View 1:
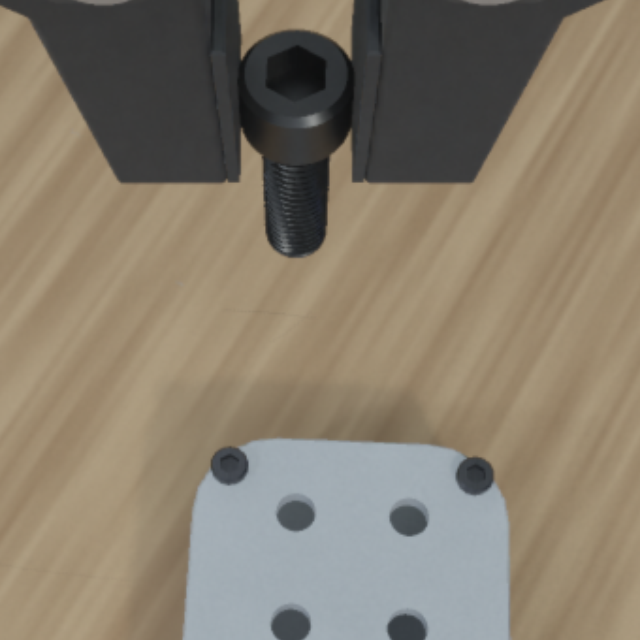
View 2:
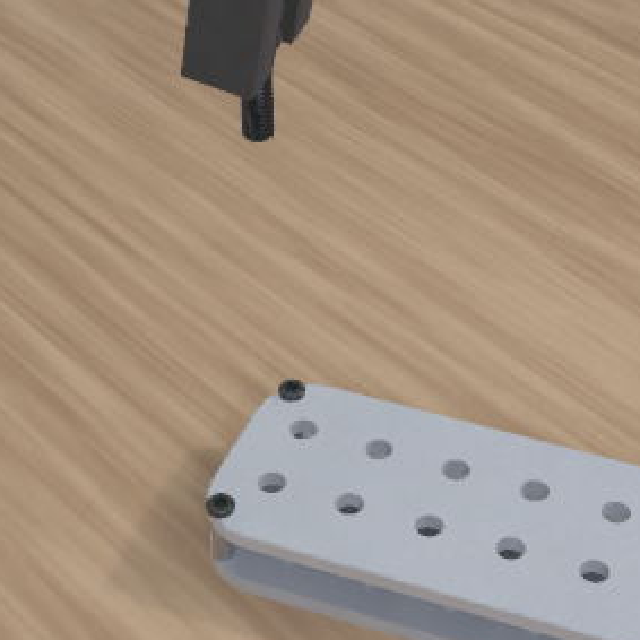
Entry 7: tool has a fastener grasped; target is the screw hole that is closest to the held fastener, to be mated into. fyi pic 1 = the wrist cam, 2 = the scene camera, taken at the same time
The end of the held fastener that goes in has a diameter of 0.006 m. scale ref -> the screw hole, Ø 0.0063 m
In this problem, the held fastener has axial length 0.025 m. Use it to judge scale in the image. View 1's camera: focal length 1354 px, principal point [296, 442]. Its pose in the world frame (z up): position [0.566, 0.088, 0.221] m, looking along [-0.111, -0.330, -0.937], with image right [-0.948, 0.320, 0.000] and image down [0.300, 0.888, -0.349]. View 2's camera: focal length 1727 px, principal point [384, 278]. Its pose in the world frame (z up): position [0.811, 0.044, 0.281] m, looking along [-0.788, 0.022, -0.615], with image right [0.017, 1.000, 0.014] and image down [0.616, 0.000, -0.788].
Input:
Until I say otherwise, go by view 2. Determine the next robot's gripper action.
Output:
It's lined up and straight, so push it straight in.
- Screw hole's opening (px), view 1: [296, 512]
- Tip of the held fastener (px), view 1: [296, 232]
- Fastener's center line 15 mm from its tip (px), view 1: [296, 146]
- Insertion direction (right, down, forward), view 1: [0.00, 0.35, 0.94]
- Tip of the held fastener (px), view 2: [258, 134]
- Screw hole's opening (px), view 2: [271, 482]
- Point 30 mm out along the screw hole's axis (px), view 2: [268, 377]
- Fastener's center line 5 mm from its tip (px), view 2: [257, 111]
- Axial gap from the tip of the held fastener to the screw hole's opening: 89.1 mm
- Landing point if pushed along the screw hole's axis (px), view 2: [271, 482]
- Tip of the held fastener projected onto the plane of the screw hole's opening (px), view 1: [296, 511]
